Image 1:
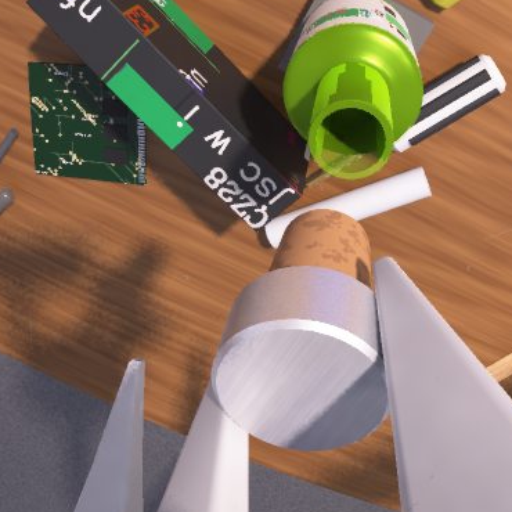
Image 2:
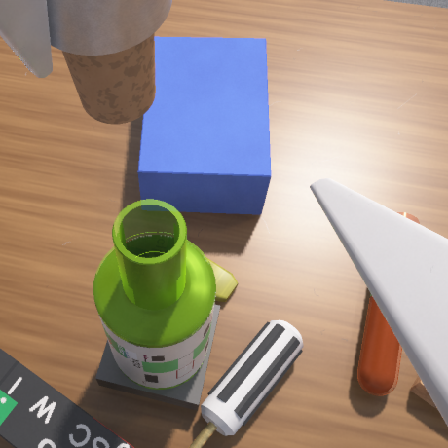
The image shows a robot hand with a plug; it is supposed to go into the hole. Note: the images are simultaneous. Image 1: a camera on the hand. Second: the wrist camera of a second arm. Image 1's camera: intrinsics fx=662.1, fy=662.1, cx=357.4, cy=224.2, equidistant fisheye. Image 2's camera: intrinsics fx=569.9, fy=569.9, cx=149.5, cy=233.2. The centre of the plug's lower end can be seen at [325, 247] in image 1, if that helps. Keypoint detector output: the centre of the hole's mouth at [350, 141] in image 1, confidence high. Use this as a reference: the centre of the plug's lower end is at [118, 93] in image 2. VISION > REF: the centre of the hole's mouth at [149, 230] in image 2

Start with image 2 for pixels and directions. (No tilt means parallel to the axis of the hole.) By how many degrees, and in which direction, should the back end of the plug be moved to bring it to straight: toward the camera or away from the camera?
2.0°, away from the camera
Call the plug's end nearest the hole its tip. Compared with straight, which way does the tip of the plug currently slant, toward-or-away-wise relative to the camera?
Away from the camera
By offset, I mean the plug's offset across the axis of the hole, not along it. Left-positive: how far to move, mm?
-4.4 mm
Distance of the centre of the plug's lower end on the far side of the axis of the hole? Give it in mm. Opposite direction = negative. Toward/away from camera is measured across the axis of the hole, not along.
2.2
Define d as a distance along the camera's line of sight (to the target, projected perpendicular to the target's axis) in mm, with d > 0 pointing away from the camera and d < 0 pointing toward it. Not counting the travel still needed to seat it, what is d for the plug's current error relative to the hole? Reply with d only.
2.2
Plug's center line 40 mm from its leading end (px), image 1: [302, 384]
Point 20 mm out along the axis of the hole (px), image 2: [146, 200]
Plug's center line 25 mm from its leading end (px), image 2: [102, 12]
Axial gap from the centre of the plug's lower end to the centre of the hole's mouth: 66.6 mm
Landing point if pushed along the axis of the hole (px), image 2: [136, 226]
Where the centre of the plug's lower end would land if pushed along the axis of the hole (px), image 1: [337, 132]
